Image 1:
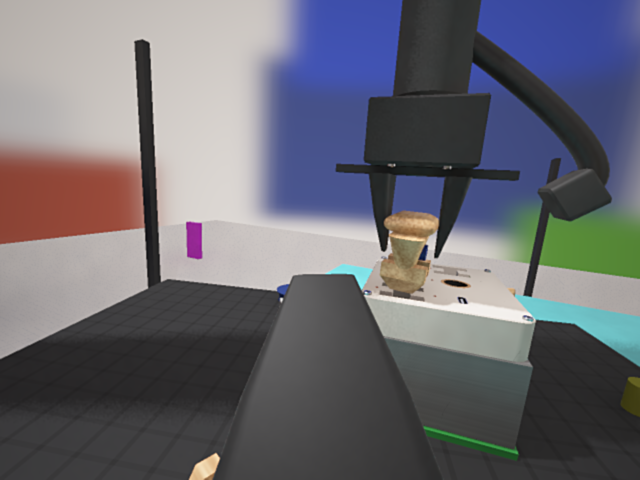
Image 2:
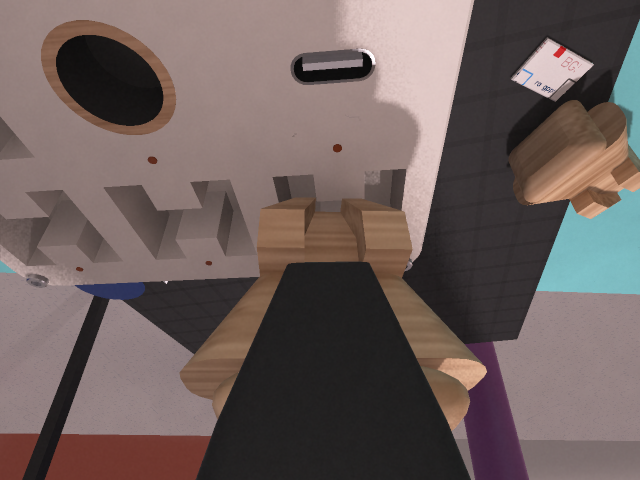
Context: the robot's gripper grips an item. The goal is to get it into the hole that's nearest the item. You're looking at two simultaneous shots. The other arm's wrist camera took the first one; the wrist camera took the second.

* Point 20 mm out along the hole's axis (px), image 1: [405, 265]
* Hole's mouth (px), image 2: [341, 216]
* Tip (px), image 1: [402, 288]
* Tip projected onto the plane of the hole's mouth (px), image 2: [326, 216]

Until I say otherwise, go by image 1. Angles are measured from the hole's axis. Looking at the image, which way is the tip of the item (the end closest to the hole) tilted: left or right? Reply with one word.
left

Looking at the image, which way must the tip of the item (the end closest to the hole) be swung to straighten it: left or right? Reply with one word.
right
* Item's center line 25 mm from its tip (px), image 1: [407, 256]

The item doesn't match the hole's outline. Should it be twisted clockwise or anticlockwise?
anticlockwise

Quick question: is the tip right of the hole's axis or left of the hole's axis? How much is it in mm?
0 mm
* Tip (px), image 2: [326, 220]
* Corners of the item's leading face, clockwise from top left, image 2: [295, 197], [361, 198], [354, 240], [295, 239]

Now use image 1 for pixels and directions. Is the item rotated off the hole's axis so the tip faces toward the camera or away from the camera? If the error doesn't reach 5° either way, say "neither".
neither

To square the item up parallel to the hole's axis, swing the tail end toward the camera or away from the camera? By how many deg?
1.3° away

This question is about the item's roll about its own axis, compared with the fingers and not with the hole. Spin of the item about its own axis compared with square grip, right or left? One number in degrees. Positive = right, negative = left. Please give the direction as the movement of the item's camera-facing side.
-4.5

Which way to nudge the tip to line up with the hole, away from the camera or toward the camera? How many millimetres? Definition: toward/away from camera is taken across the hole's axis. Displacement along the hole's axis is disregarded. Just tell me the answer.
4 mm toward

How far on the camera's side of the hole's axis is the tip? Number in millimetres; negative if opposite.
-4
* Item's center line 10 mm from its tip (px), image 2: [328, 250]
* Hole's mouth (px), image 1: [401, 291]
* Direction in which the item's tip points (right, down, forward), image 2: [-0.02, -0.78, 0.63]
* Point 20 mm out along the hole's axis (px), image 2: [344, 281]
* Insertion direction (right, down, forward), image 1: [-0.06, 0.98, 0.21]
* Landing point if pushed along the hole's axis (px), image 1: [402, 289]
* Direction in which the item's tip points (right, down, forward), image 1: [-0.08, 0.97, 0.24]
